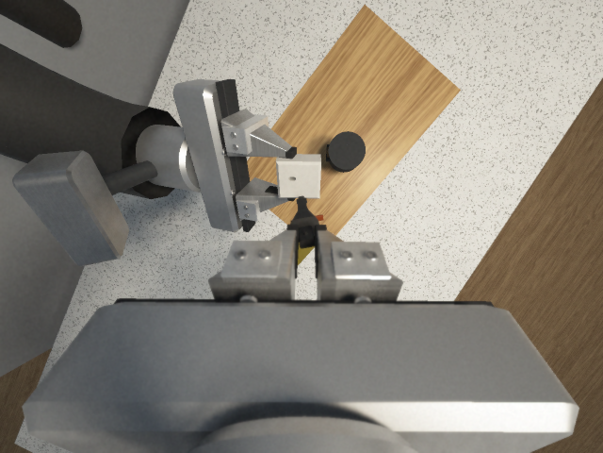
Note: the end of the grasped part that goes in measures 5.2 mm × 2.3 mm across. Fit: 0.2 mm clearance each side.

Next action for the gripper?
Swing the grasped part's tail end 17 deg away from the viewer, pivoting on its tip. Turn it 10 deg clockwise, as seen from its tail end. Shift the grasped part 7.9 mm to the left and 14.4 mm toward the viewer. Then push it straight in.

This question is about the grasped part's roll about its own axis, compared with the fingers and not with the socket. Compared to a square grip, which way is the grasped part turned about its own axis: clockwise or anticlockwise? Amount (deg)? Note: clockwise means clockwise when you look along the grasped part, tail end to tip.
Can't tell exactly from this view: somewhere between 16 deg clockwise and 21 deg anticlockwise. I'd look again from closer, or from another side.
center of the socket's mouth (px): [292, 178]
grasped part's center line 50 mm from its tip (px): [304, 218]
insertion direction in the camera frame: [0.00, -0.61, 0.79]
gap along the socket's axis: 1.0 mm
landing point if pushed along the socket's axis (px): [301, 196]
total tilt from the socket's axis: 17 deg
